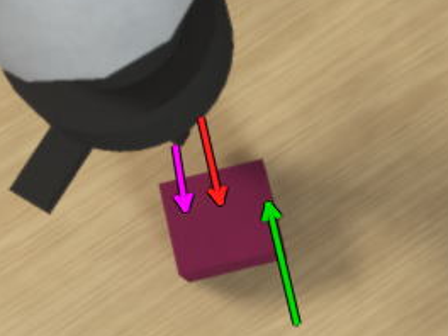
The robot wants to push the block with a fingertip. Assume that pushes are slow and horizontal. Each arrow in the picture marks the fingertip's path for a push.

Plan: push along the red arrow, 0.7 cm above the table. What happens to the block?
It slides along with almost no turn.
